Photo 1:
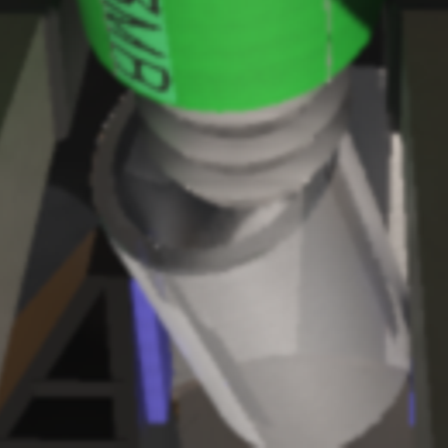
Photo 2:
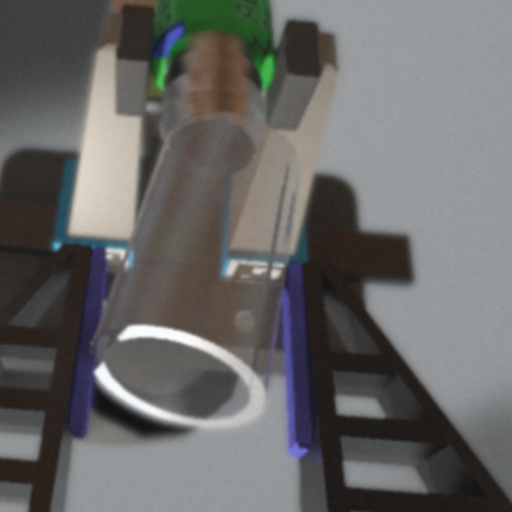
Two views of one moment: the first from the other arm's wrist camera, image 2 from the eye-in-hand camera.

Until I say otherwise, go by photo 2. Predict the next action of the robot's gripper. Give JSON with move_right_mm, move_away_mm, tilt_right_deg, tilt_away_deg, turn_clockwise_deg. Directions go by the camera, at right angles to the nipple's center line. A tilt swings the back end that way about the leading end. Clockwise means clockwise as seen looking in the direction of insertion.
{"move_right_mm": -2.6, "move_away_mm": -0.3, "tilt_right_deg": 11, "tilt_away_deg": 2, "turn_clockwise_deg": 0}
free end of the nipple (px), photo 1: (249, 131)
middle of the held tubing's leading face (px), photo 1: (214, 146)
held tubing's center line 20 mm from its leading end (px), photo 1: (280, 277)
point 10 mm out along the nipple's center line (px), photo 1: (256, 205)
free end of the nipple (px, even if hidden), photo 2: (211, 149)
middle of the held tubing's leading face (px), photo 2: (231, 162)
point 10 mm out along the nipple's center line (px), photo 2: (211, 209)
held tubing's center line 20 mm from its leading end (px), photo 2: (198, 289)
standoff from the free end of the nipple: 1.9 mm
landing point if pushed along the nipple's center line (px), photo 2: (230, 151)
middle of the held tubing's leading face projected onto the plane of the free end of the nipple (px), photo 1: (212, 131)
